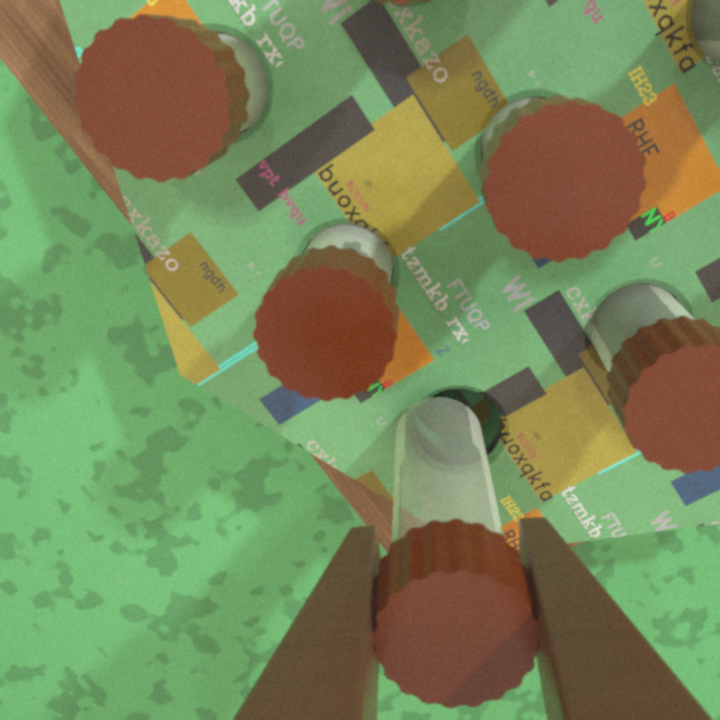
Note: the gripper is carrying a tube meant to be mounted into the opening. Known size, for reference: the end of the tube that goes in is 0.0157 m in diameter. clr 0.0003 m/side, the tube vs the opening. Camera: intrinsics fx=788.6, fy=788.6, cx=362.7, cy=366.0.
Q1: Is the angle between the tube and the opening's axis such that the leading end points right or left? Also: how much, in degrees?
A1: 1° left

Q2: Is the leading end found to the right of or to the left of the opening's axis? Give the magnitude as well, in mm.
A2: 3.7 mm left

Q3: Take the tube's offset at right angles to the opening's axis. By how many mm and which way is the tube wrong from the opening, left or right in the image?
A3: 3.7 mm left

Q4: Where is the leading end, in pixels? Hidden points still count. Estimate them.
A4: (438, 434)

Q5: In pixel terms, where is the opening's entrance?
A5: (458, 430)

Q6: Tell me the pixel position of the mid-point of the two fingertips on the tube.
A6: (448, 544)

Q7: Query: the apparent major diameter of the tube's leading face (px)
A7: 77

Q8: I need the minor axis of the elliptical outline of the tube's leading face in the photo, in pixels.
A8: 69

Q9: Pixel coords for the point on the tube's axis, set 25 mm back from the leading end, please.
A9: (444, 502)

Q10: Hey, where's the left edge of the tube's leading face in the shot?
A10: (400, 436)

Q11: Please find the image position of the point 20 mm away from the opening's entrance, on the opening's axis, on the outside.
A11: (463, 487)

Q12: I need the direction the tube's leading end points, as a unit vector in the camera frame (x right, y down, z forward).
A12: [0.05, -0.34, 0.94]

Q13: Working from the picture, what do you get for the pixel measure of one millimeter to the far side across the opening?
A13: 4.8

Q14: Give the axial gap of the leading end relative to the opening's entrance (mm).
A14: 1.6

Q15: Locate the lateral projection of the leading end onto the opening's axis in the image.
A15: (458, 434)

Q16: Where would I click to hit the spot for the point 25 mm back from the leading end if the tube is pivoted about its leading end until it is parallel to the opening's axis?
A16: (440, 509)

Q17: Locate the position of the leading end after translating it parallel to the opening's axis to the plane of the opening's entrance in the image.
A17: (438, 430)
